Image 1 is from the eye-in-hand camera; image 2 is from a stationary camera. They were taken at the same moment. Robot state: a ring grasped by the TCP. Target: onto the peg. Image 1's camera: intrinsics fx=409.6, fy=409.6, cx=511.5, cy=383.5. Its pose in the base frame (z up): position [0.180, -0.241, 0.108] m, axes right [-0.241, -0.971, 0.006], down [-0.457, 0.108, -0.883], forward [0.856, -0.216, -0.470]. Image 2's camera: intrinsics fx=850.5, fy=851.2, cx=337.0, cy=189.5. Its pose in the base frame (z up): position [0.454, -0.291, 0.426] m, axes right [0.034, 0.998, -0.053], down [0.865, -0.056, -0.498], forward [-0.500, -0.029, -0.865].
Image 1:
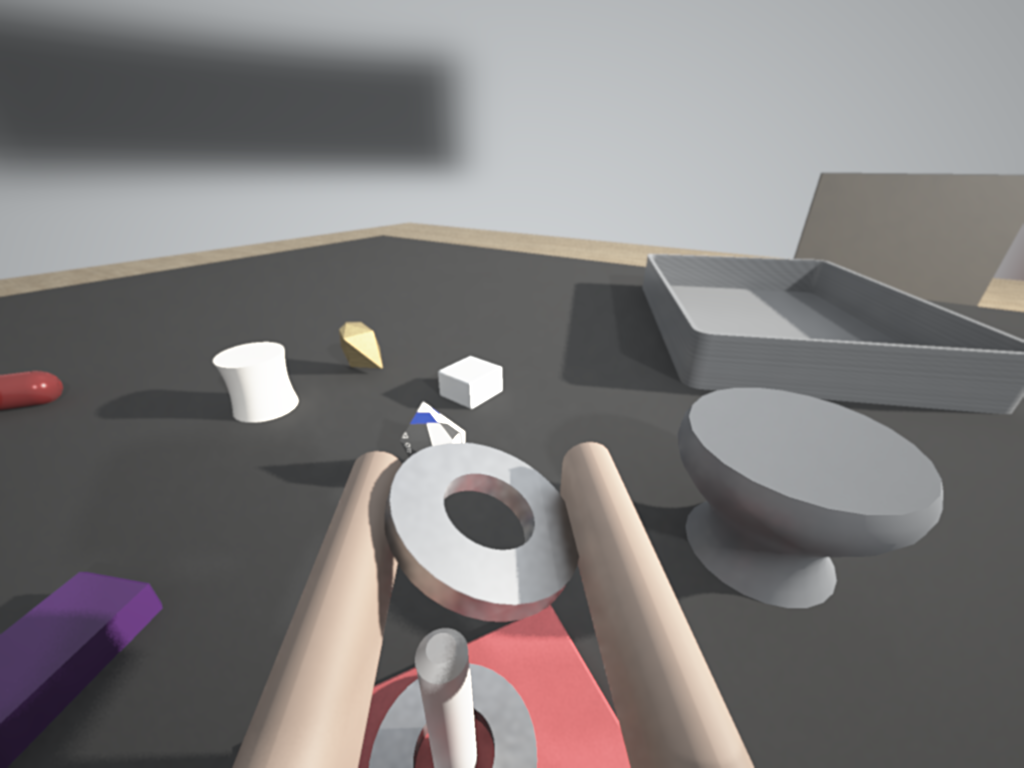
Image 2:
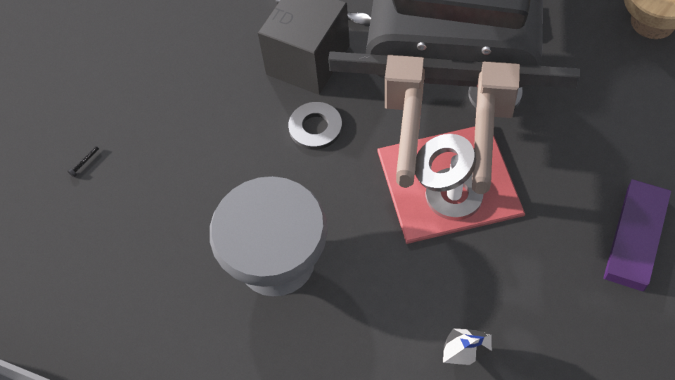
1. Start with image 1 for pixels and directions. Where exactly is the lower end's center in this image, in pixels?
[481, 526]
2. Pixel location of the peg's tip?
[441, 647]
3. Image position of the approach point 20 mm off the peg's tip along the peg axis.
[429, 559]
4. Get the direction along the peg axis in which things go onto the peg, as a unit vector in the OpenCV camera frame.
[-0.01, 0.88, 0.47]
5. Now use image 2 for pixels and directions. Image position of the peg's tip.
[459, 159]
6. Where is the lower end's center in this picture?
[446, 164]
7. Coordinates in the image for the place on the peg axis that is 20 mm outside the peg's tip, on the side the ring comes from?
[461, 138]
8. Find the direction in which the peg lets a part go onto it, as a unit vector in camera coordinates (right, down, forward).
[0.05, 0.50, 0.87]
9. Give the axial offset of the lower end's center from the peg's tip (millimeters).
12.6 mm
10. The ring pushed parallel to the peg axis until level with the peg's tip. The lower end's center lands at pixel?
[444, 177]
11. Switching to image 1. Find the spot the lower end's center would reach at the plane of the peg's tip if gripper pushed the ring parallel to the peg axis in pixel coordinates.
[483, 576]
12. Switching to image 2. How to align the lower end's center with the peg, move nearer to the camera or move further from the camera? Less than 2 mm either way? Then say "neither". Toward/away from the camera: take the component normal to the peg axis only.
Further
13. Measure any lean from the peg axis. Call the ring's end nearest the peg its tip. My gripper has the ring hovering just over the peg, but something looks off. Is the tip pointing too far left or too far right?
Too far right.
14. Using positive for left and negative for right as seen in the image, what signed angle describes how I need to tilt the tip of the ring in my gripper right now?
22°
